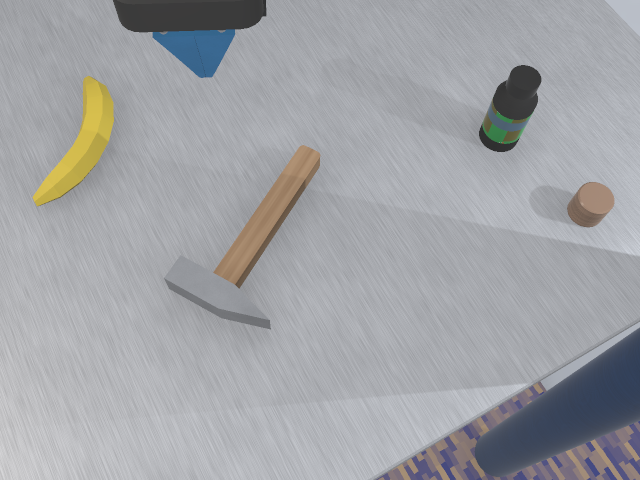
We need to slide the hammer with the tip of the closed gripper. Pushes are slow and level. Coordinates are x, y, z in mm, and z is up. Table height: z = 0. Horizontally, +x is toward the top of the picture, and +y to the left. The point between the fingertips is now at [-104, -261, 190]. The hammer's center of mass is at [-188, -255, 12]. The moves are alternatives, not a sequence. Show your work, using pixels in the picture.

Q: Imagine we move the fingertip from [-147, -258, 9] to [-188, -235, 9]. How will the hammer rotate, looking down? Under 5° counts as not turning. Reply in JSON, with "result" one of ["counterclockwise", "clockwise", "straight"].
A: Center of mass: [218, 285]
Path: [224, 244] to [195, 286]
Looking along the push, its line passes 17 mm right of the center of mass.
Pushing on the right turns it counterclockwise.
Answer: {"result": "counterclockwise"}

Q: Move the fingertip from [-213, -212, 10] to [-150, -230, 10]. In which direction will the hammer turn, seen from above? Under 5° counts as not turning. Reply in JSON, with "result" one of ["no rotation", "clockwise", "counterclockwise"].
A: Center of mass: [218, 285]
Path: [165, 312] to [193, 246]
Looking along the push, its line passes 35 mm left of the center of mass.
Pushing on the left turns it clockwise.
Answer: {"result": "clockwise"}

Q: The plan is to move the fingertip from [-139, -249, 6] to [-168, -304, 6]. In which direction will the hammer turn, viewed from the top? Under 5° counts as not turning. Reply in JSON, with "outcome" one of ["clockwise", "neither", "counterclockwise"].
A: Center of mass: [218, 285]
Path: [215, 237] to [274, 267]
Looking along the push, its line passes 40 mm left of the center of mass.
Pushing on the left turns it clockwise.
Answer: {"outcome": "clockwise"}
